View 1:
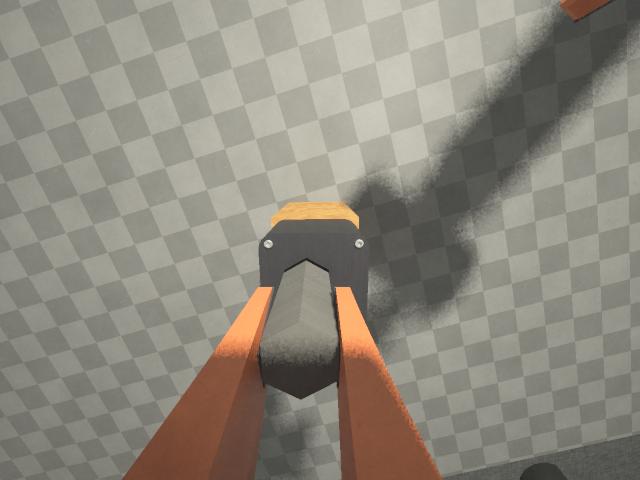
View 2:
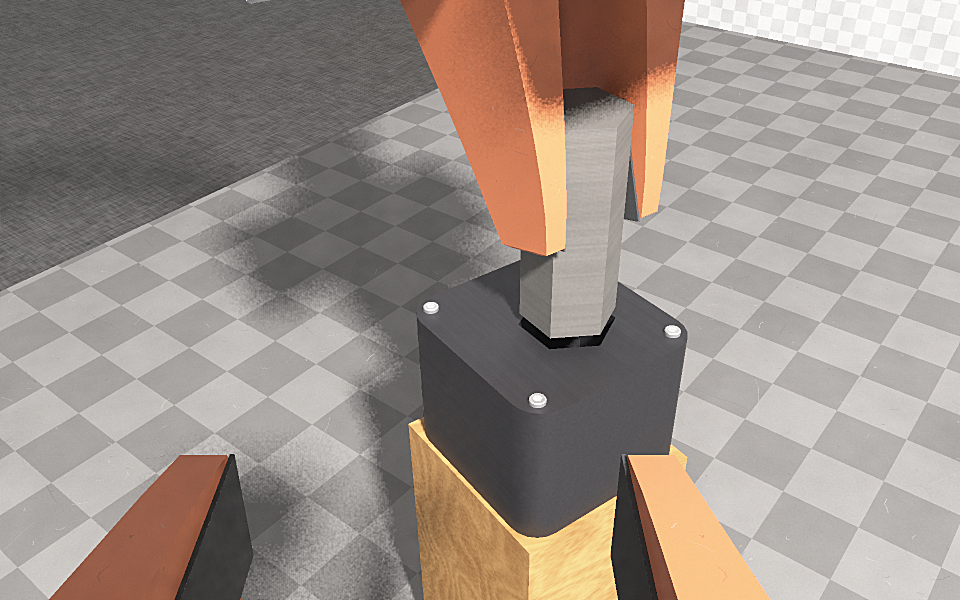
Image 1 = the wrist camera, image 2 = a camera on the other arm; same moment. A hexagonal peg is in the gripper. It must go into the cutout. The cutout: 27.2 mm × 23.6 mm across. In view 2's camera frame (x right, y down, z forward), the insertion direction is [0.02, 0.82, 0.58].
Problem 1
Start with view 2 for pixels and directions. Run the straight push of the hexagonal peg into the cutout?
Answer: Yes. It's lined up and straight, so guide it straight in.
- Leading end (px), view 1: (306,284)
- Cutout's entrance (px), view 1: (306,282)
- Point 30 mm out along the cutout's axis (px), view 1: (303,310)
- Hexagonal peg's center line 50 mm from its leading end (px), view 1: (301,343)
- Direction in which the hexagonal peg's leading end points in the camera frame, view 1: [-0.02, -0.22, 0.98]
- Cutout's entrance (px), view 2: (566,321)
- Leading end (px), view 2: (567,310)
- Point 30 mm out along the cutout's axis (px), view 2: (572,226)
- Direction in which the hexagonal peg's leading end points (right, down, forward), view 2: [0.02, 0.80, 0.60]
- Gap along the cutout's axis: 3.7 mm
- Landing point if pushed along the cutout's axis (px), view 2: (567,321)
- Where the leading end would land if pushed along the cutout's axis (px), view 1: (306,282)
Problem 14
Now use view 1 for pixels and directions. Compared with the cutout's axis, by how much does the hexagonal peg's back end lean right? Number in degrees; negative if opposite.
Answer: 0.7
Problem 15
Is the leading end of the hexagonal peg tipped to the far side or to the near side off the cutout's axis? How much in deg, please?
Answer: Far side, 1.1°
